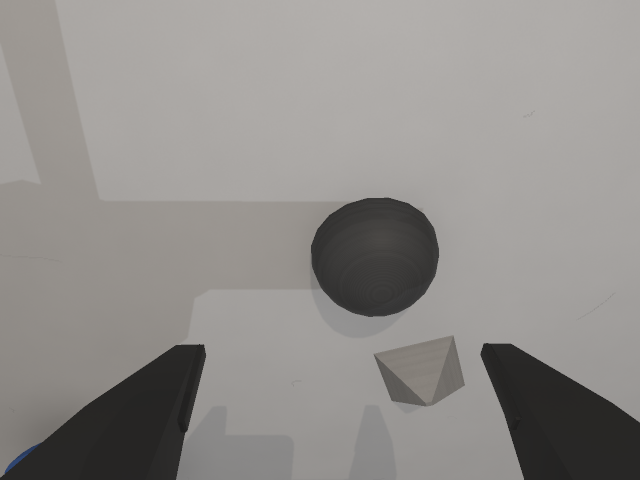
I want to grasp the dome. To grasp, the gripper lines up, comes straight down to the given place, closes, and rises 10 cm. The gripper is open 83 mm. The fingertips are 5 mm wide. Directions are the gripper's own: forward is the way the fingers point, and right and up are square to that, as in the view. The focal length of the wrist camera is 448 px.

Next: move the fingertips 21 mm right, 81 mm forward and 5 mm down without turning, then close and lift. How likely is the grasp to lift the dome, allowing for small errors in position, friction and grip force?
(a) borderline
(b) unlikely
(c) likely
b

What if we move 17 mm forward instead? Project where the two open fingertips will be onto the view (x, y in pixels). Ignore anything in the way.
(215, 310) and (465, 309)

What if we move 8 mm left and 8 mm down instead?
(181, 367) and (448, 365)
